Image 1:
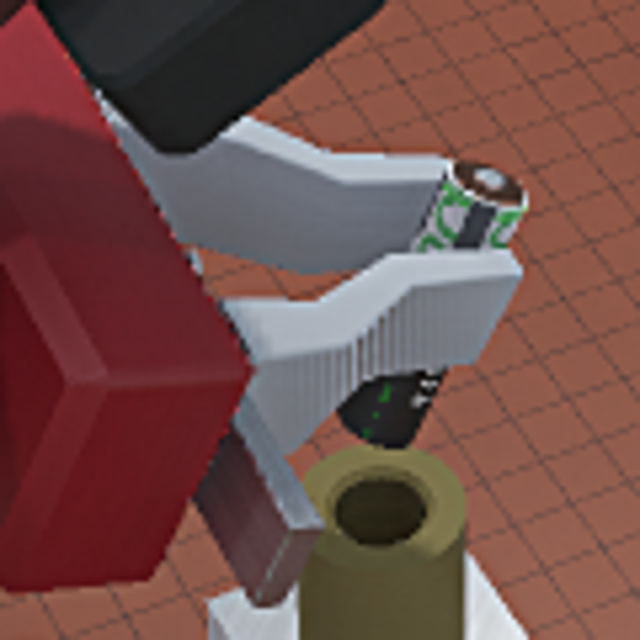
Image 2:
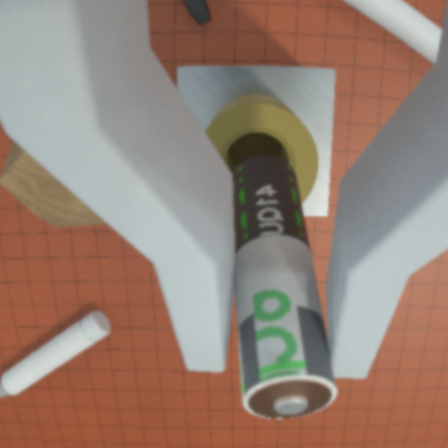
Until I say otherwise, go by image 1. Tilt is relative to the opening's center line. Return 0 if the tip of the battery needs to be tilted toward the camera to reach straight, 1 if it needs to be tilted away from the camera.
1
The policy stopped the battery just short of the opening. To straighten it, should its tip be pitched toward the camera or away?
Its tip should be pitched away from the camera.
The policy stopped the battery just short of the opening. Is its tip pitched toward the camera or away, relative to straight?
Its tip is pitched toward the camera.
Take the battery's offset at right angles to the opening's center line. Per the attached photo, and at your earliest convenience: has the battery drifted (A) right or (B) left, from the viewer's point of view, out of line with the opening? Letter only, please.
B
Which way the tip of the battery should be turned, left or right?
It should be turned to the right.
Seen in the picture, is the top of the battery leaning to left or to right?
right
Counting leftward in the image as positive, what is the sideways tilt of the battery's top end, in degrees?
-23°
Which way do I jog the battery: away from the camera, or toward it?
toward
